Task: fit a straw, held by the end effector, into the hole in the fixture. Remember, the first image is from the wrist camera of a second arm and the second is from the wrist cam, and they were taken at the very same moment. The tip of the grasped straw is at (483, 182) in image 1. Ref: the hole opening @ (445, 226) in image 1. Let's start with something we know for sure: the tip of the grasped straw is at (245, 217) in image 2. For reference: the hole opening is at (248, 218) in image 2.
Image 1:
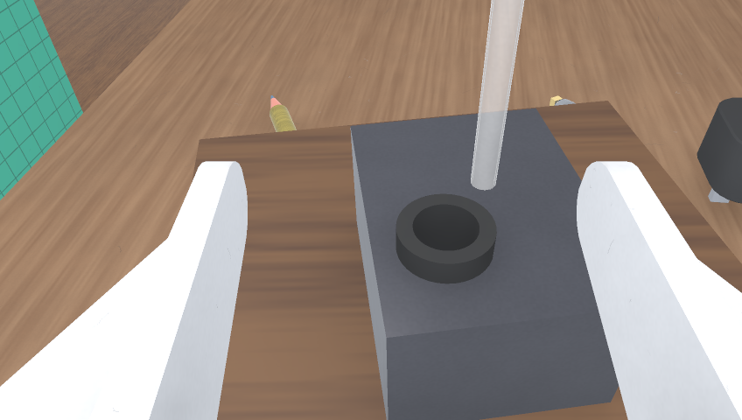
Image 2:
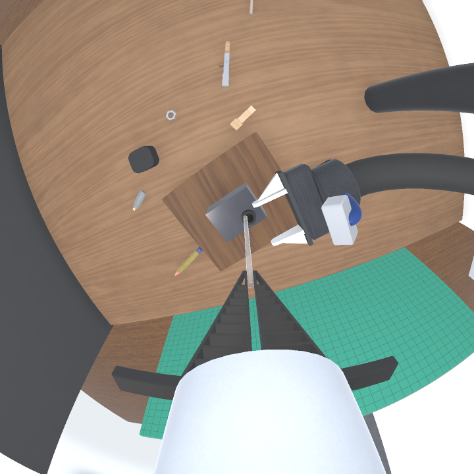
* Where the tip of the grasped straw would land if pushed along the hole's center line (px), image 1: (478, 218)
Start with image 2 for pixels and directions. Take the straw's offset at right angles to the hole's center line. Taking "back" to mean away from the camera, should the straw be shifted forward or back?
back
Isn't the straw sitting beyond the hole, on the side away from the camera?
No
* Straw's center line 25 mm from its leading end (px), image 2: (245, 223)
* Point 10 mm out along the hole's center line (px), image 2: (249, 220)
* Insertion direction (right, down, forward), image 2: [0.01, -0.42, 0.91]
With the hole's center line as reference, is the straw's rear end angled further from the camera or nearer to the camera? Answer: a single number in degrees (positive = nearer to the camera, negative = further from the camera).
0.1
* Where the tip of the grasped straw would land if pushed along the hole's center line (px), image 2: (245, 214)
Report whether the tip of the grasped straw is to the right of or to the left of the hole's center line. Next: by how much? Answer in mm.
Left, 4.5 mm
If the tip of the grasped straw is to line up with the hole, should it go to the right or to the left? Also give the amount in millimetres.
Right, 4.5 mm
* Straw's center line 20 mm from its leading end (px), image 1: (495, 94)
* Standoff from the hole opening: 10.1 mm
